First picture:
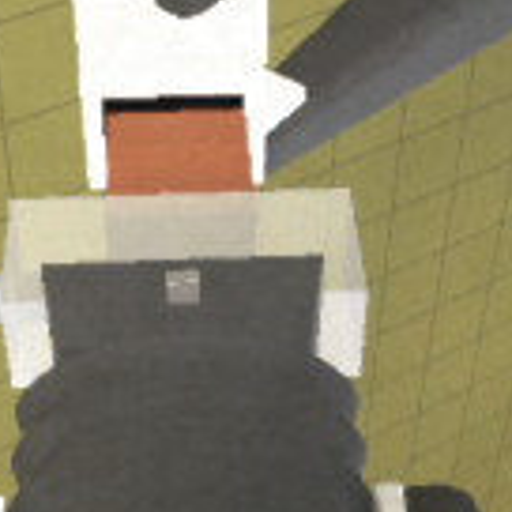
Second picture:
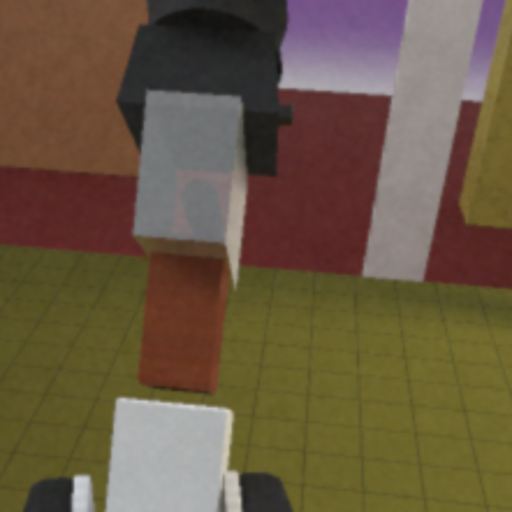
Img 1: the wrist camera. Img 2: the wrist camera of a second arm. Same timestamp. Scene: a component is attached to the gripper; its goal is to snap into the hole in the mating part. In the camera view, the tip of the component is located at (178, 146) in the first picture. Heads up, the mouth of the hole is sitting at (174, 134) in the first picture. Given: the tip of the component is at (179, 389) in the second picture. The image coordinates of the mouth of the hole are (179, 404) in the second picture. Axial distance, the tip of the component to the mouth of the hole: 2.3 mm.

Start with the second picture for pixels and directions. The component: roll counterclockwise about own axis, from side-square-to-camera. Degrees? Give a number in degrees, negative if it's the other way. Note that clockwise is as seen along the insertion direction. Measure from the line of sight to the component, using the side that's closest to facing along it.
-6

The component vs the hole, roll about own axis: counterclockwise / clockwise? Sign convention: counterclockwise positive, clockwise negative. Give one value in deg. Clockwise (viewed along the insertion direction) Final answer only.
0

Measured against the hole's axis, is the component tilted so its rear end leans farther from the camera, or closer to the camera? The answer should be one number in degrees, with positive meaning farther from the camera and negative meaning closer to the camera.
0
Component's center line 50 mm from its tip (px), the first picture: (187, 425)
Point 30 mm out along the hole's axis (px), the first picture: (178, 284)
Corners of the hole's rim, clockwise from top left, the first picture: (99, 96), (246, 92), (246, 171), (105, 175)
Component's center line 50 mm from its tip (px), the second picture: (213, 53)
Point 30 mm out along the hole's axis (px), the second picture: (199, 207)
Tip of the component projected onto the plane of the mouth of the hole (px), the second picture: (177, 404)
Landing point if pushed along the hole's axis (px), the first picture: (177, 136)

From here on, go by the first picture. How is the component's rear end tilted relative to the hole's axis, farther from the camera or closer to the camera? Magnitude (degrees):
0 degrees

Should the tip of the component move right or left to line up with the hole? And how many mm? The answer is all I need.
Left, 0.4 mm

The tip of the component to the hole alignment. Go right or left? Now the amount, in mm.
Left, 0.4 mm
